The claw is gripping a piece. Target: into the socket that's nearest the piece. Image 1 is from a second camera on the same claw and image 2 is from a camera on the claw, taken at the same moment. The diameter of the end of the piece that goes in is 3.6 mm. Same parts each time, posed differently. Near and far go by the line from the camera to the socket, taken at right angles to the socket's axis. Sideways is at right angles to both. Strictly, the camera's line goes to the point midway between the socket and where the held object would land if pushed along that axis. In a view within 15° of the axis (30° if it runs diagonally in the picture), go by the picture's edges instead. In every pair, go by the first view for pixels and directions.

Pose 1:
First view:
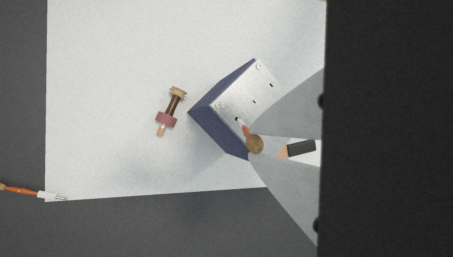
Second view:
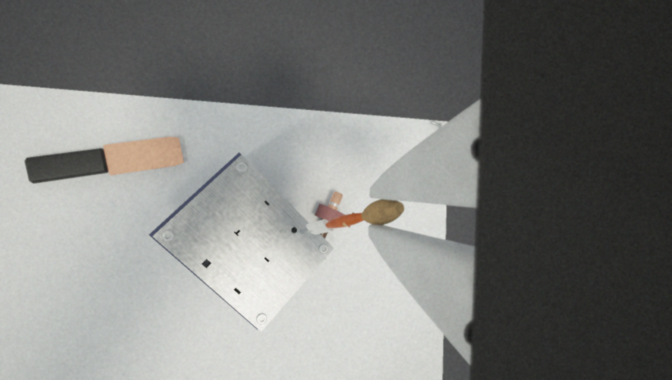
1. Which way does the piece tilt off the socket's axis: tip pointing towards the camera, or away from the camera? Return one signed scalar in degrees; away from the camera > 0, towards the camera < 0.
8
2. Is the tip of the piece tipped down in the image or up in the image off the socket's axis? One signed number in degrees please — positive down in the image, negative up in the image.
-10
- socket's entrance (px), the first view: (237, 118)
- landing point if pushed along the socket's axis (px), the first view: (235, 118)
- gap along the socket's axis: 12.4 mm

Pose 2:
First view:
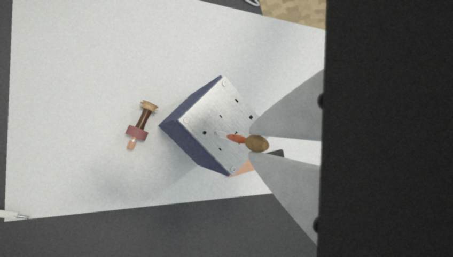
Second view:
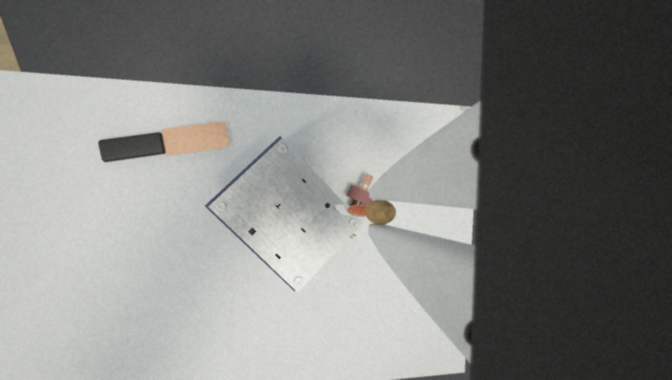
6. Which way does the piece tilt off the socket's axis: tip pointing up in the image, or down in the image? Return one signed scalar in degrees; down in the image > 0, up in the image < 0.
-2
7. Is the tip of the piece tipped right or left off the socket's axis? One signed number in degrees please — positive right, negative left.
-2
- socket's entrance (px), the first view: (204, 132)
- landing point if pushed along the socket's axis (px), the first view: (207, 131)
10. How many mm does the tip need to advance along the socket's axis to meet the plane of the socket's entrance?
Unclear from this far: probably 23 to 48 mm. A closer look would settle it.

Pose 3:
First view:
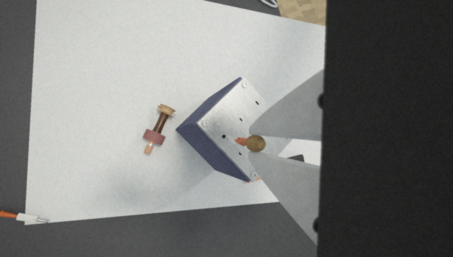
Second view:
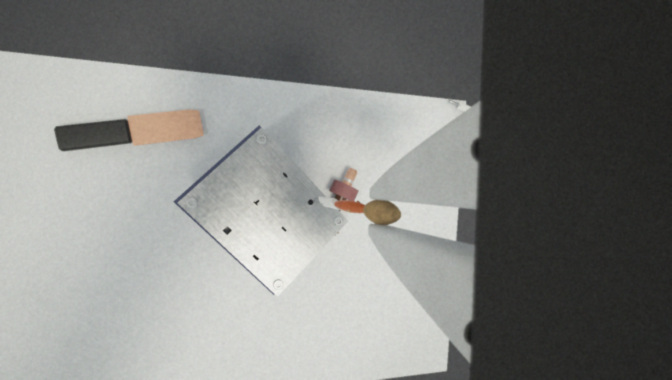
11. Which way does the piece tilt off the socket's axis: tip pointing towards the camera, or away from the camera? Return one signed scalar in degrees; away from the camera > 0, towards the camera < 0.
4
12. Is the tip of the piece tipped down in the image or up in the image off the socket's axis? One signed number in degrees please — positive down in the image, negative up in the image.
1
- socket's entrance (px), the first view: (223, 136)
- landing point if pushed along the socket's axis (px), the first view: (224, 138)
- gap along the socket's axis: 13.9 mm

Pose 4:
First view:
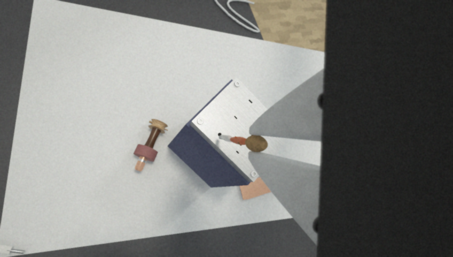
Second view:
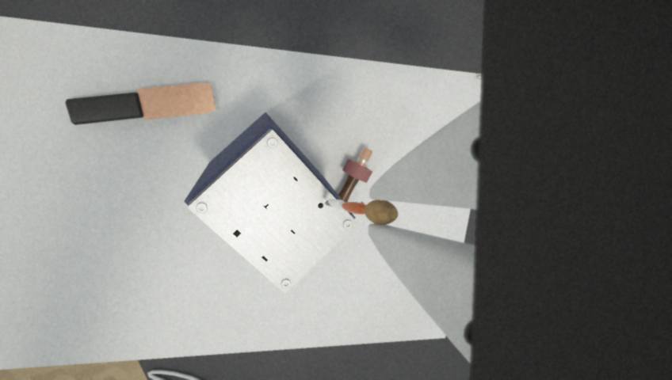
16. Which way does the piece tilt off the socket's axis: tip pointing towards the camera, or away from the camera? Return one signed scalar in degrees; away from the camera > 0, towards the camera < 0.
5
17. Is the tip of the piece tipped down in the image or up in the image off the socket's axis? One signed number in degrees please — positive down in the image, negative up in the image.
-9
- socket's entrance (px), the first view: (219, 134)
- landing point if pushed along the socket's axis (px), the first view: (217, 138)
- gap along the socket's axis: 8.6 mm

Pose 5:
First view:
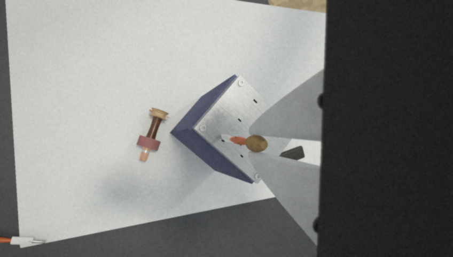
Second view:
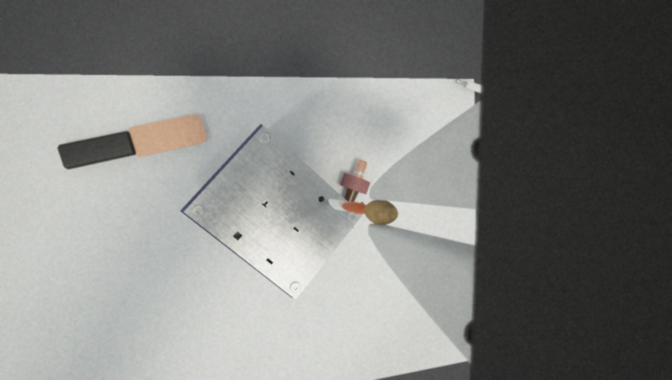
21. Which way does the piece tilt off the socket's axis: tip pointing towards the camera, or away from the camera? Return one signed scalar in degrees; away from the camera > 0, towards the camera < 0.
0
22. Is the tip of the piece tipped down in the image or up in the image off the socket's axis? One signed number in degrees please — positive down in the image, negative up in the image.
1
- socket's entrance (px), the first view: (223, 139)
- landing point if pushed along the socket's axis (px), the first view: (219, 137)
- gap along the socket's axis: 1.9 mm
